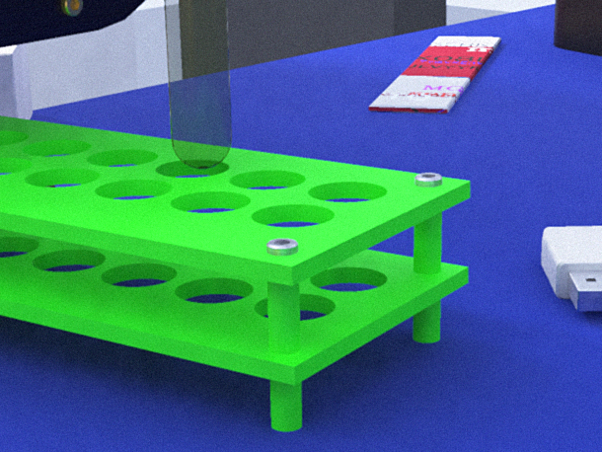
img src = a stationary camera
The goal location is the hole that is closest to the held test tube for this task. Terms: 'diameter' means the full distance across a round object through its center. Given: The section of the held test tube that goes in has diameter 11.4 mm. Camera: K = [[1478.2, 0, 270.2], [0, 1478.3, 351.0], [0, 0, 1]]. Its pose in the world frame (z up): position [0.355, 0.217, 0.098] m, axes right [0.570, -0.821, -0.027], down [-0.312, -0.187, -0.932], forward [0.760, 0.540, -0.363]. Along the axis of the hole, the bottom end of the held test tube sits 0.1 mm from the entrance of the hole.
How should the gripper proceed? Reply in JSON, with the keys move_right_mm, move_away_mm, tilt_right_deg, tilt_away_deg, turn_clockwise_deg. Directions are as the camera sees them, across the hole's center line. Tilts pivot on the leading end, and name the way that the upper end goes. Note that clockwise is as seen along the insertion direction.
{"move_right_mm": -2.0, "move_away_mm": 0.4, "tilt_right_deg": 0, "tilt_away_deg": 0, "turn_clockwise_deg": 0}

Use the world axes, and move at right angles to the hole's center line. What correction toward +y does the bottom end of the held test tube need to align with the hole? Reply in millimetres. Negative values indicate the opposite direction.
1.8

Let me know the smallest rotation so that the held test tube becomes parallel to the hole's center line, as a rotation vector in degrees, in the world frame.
[0, 0, 0]

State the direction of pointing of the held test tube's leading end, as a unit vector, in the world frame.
[0.00, 0.00, -1.00]
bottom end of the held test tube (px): x=202, y=167
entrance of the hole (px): x=192, y=168
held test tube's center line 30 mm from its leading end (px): x=195, y=5
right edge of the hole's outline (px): x=229, y=166
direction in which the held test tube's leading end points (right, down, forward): [0.03, 0.93, 0.36]
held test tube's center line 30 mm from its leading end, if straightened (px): x=195, y=5
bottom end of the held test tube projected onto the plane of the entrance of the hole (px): x=202, y=168
